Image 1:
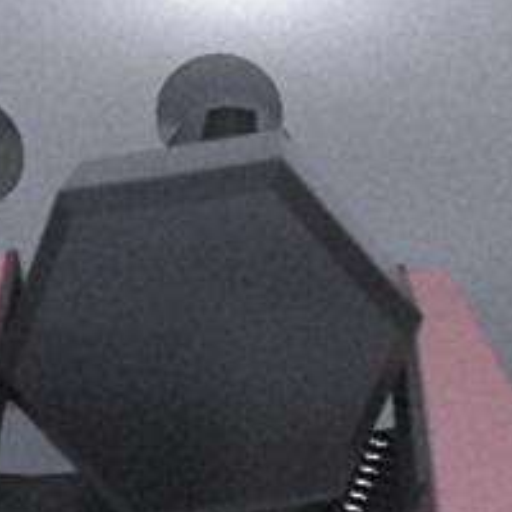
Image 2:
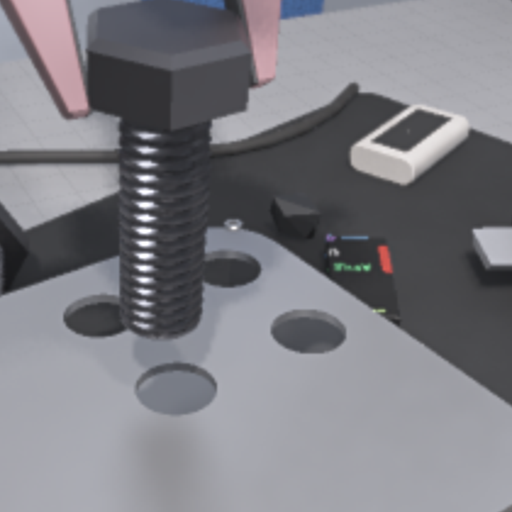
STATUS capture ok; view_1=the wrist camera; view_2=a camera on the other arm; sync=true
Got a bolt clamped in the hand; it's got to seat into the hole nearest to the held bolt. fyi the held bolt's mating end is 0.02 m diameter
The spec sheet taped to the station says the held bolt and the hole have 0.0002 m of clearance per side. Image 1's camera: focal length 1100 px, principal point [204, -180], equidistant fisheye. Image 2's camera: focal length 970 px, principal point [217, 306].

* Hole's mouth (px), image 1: [219, 115]
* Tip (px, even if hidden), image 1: [230, 171]
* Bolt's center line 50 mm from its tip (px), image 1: [214, 281]
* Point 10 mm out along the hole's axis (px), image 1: [218, 129]
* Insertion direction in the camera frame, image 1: [0.03, 0.05, 1.00]
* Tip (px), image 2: [160, 316]
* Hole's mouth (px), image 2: [176, 388]
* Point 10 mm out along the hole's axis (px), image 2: [175, 356]
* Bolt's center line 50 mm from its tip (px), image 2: [165, 123]
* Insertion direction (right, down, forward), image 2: [-0.01, 0.82, 0.57]
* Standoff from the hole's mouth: 20 mm
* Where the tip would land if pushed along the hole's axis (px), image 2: [162, 381]
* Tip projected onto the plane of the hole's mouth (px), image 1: [231, 139]

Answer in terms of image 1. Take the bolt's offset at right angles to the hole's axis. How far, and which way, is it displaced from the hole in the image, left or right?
2 mm right

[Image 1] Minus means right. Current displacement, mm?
-2 mm

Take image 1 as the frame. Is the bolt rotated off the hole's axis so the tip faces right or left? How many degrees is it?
Right, 1°

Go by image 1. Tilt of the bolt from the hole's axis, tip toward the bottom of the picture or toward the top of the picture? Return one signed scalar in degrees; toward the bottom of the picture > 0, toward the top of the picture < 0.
2

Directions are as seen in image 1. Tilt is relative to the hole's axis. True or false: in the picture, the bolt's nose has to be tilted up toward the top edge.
True

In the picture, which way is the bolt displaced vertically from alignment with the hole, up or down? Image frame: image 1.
Down

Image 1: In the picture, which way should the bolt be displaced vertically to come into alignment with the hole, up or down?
Up
